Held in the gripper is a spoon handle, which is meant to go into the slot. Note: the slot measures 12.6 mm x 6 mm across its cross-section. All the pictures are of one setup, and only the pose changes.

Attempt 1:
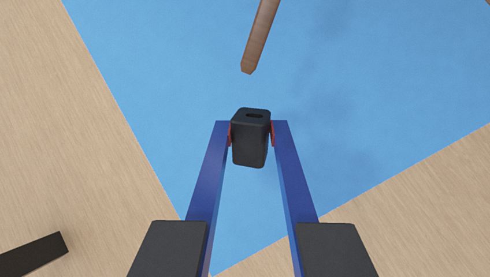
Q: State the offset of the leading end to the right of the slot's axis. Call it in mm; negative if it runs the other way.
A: -6.0
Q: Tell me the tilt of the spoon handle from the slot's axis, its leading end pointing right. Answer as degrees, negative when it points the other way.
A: -20
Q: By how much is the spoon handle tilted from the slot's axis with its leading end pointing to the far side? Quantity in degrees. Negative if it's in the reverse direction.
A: -5
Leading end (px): [245, 73]

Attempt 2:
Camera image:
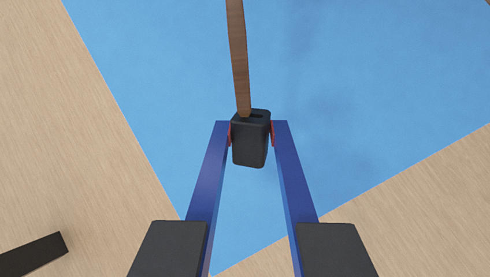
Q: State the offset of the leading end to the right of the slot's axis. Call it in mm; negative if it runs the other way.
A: -6.6
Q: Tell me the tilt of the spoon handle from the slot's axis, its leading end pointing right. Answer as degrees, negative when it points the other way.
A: +4
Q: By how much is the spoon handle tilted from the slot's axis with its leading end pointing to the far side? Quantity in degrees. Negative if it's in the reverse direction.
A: +2
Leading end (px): [244, 116]

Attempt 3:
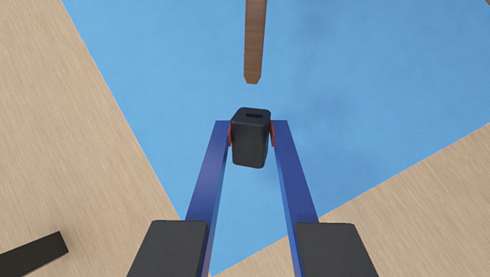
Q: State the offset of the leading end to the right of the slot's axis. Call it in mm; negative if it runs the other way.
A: -2.1
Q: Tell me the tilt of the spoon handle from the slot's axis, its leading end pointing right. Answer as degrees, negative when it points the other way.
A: -2
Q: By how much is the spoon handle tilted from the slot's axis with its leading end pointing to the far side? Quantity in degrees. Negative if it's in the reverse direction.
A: 0
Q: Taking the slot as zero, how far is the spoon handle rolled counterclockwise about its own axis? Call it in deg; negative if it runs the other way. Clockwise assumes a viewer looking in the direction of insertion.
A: +2
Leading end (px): [251, 83]
